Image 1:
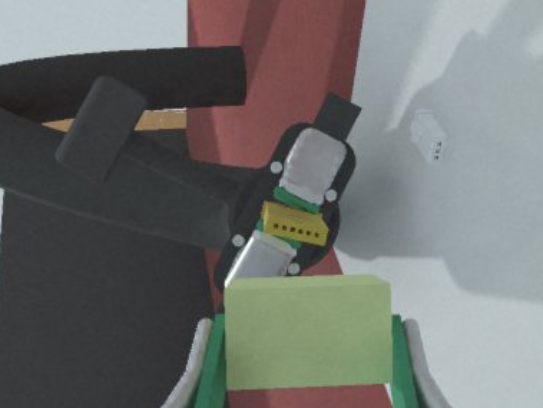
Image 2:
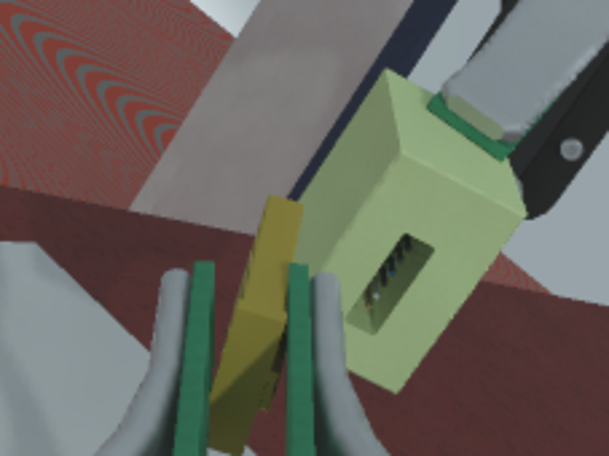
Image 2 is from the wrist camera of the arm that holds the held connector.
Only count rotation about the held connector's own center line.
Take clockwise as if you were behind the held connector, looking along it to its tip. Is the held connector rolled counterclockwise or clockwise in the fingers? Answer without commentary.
clockwise
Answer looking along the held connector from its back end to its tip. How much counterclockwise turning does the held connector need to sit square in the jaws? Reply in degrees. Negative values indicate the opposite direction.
15
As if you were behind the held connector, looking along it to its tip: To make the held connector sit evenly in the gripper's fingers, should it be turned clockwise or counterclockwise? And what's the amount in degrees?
15 degrees counterclockwise
